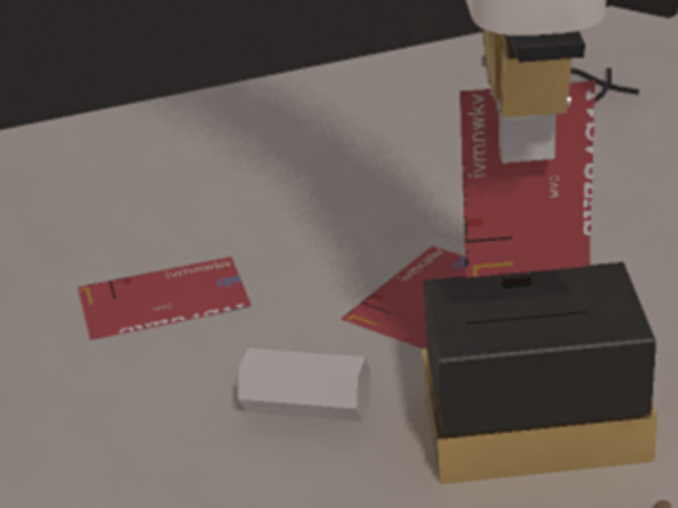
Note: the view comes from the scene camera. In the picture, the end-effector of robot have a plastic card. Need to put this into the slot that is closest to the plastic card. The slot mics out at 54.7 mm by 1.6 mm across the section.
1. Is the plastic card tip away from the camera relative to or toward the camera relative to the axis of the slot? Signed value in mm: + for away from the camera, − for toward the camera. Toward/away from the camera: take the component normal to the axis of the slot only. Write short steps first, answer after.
Bottom at (528, 271), slot at (527, 317)
Gap along the axis ≈ 25.2 mm
Pushed straight in, it lands at (528, 319)
Its miss has a component of 2.1 px toward the camera
Scale that way ≈ 1.27 px/mm
Offset = 2.1 / 1.27 = 1.7 mm
Answer: -1.7
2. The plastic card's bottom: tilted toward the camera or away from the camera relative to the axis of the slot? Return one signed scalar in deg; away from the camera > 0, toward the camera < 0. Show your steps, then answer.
Bottom at (528, 271)
50 mm back along its center line: (527, 167)
If it were straight, that would be at (527, 167)
The difference has a component of 0.0 px toward the camera
At about 1.17 px/mm, that's 0.0 / 1.17 = 0.0 mm
Its top leans asin(0.0 / 50) = 0° that way
Answer: 0
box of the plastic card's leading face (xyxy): [468, 265, 586, 277]
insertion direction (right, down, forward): [0.02, 0.79, 0.61]
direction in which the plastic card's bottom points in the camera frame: [0.02, 0.79, 0.61]
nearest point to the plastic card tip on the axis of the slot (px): (527, 269)
